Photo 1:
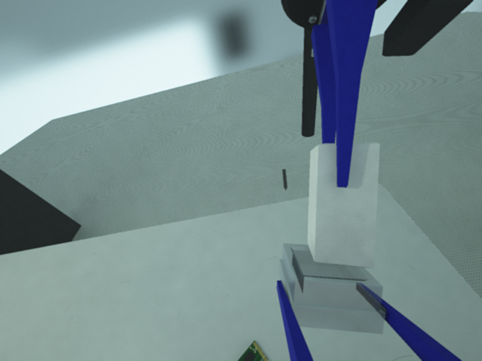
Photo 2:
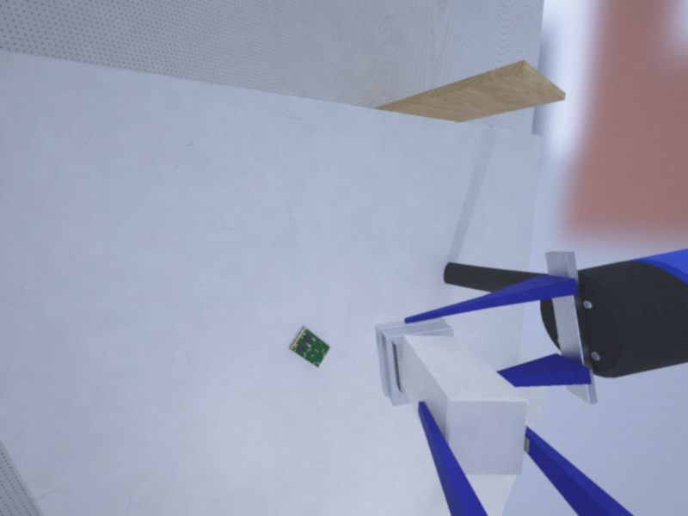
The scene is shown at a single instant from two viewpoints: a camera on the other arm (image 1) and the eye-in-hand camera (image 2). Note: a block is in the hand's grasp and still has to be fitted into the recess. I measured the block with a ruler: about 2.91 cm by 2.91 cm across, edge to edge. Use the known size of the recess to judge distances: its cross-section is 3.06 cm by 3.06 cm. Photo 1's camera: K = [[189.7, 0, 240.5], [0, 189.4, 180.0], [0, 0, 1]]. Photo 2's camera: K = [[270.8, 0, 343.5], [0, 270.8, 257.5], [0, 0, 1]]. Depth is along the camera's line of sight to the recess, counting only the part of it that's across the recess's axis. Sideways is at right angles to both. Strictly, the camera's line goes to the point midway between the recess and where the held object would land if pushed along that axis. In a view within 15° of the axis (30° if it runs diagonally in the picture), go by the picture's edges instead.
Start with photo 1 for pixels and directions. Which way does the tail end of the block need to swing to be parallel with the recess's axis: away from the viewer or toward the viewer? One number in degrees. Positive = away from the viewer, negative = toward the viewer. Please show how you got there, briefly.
If it were straight, the block would be seen about 66° from end-on
It's seen about 69° from end-on
Its tail end leans 69 - 66 = 3° away from the viewer, so its tip points toward the viewer
Answer: -3

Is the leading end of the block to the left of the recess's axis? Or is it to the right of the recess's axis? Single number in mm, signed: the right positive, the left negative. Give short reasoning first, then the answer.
Tip at (335, 254), recess at (323, 260)
Gap along the axis ≈ 4.4 mm
Pushed straight in, it lands at (335, 261)
Its miss has a component of 12.0 px to the right
Scale that way ≈ 1.84 px/mm
Offset = 12.0 / 1.84 = 6.5 mm
Answer: 6.5

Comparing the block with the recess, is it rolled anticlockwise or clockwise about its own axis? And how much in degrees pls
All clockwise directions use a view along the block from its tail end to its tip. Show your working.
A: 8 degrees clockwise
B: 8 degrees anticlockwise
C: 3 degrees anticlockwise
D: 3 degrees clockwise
Across its tip, its midline runs from (311, 252) to (360, 257)
Matched to the recess, that would run from (312, 253) to (359, 255)
So it's rolled about 8° clockwise
Answer: A

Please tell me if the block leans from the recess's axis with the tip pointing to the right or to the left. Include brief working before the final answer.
Tip at (335, 254)
30 mm back along its center line: (337, 205)
If it were straight, that would be at (340, 206)
The difference has a component of 2.6 px to the left
At about 1.9 px/mm, that's 2.6 / 1.9 = 1.4 mm
Its tail end leans asin(1.4 / 30) = 3° that way, so its tip points to the right
Answer: right
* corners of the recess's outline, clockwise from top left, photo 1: (293, 247), (338, 250), (363, 277), (304, 273)
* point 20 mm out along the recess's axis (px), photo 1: (326, 229)
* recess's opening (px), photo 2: (423, 367)
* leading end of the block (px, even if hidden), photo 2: (426, 359)
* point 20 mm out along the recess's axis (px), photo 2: (437, 383)
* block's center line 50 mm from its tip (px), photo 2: (466, 411)
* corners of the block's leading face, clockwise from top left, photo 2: (404, 336), (450, 336), (447, 381), (402, 380)
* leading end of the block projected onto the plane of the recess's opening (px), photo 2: (423, 356)

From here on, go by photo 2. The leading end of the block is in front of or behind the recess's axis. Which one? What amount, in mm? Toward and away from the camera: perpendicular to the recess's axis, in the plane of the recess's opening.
in front, 5.1 mm
